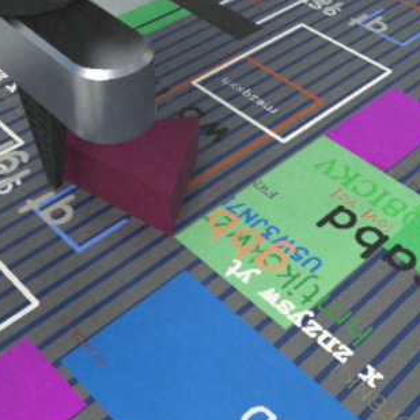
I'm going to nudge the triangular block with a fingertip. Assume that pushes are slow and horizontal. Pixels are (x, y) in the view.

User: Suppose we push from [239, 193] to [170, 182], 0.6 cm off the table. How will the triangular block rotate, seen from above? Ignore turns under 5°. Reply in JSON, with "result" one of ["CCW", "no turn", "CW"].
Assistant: {"result": "no turn"}
